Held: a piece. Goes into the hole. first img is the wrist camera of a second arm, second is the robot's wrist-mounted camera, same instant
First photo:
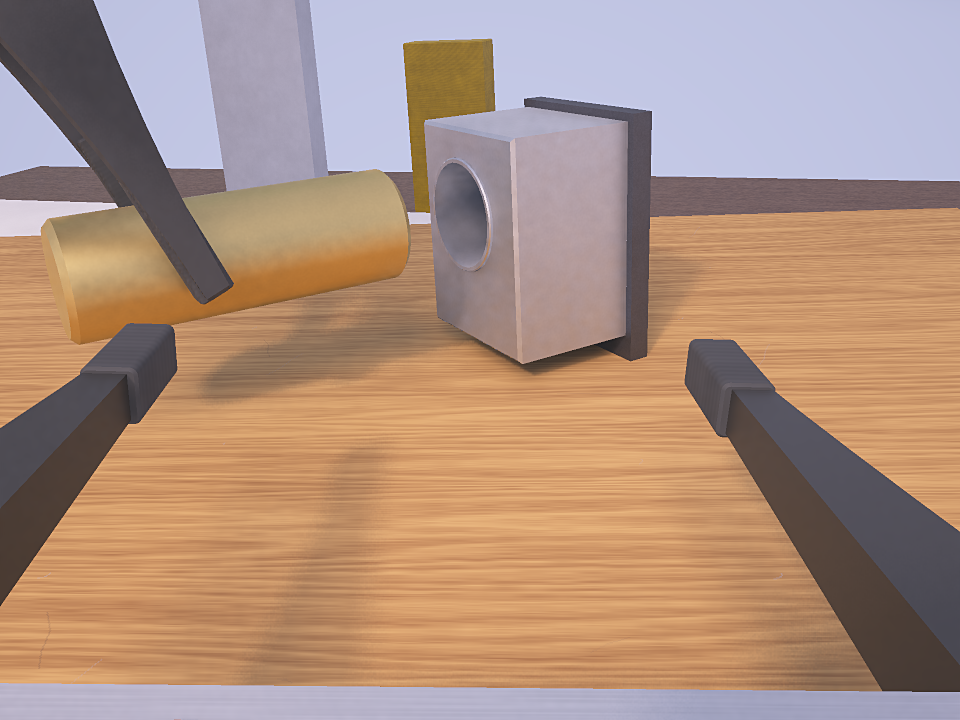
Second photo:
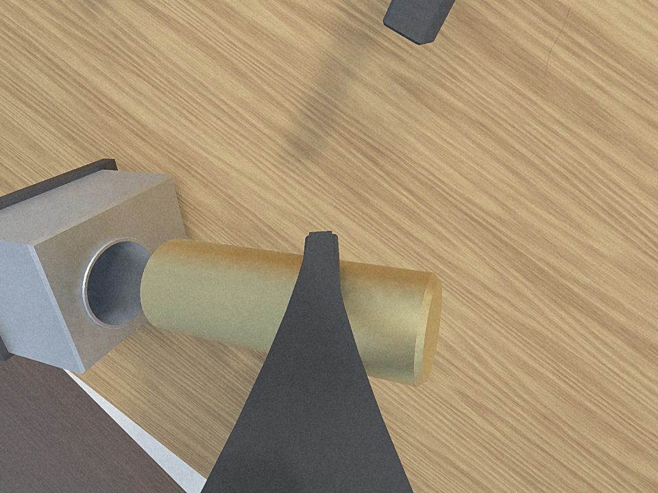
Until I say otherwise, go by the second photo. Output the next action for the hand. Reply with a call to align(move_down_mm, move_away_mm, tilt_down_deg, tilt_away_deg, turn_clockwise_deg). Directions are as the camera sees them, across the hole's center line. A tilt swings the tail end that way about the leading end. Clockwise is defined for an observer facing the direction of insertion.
align(3.2, 7.1, 0, 0, 0)

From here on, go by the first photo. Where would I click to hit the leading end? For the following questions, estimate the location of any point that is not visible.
[388, 223]

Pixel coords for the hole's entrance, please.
[459, 215]

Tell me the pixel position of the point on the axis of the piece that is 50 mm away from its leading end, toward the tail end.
[216, 254]

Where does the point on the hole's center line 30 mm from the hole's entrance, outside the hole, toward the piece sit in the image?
[370, 232]

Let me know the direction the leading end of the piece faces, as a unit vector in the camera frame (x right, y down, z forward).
[0.86, -0.23, 0.46]

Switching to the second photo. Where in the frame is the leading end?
[170, 282]

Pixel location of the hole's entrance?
[123, 283]

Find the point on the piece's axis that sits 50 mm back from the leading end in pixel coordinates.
[302, 306]

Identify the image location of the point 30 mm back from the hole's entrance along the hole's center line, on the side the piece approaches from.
[187, 295]

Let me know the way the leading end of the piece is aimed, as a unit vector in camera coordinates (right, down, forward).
[-0.92, -0.12, 0.36]

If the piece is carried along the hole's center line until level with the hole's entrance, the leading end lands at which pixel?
[111, 271]

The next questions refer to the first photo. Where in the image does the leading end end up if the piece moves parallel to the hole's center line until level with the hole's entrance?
[470, 208]
